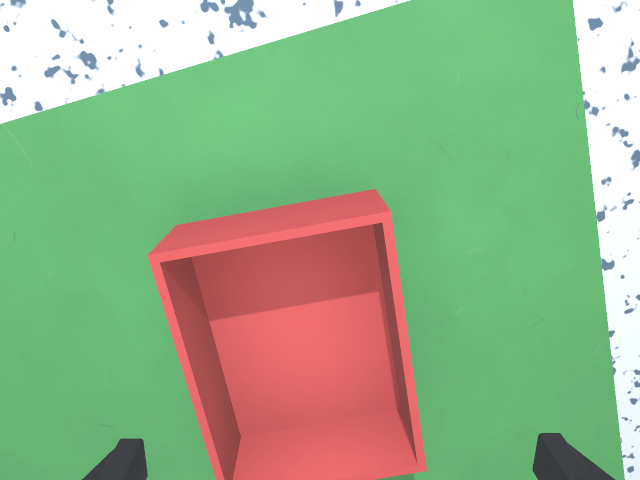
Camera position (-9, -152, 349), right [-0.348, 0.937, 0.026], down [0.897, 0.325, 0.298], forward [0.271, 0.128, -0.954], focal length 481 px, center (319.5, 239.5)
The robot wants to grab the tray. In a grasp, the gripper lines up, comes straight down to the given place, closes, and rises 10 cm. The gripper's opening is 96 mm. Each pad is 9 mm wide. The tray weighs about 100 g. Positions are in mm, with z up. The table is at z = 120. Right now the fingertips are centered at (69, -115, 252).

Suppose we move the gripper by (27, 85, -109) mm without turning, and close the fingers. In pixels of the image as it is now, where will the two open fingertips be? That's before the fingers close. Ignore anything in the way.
(369, 383) and (559, 382)

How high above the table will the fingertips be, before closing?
22 mm

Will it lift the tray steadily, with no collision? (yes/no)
yes

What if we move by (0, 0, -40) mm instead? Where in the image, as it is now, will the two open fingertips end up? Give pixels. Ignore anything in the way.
(185, 366) and (479, 364)

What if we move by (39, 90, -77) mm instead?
(379, 452) and (592, 449)
